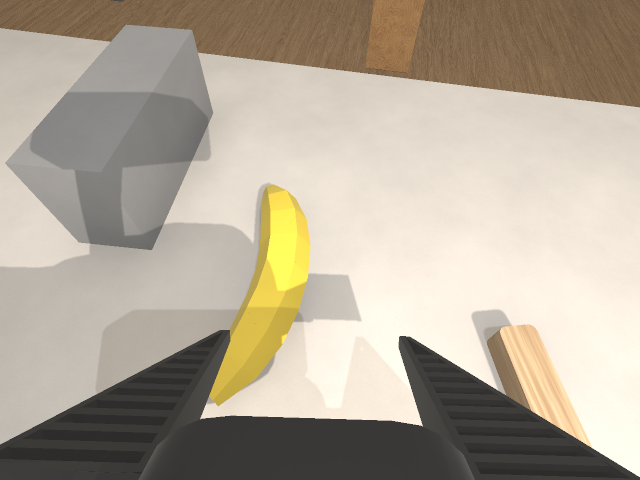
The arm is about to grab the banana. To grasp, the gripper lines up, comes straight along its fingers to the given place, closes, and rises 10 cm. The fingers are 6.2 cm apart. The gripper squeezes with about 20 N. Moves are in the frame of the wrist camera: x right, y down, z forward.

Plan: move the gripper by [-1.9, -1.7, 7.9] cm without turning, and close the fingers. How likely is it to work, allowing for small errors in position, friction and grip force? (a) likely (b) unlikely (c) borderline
a

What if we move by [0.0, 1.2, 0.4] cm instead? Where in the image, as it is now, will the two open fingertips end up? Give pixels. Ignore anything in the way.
[232, 365] and [396, 370]

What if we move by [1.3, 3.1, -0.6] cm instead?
[262, 428] and [439, 434]
